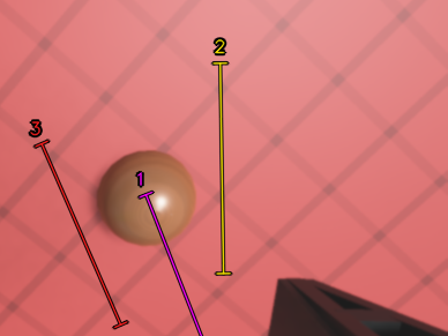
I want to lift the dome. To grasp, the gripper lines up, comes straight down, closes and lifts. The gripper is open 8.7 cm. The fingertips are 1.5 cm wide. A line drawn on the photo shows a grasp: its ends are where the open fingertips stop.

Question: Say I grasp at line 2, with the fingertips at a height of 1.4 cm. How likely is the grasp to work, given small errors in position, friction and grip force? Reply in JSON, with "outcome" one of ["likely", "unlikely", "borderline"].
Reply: {"outcome": "unlikely"}
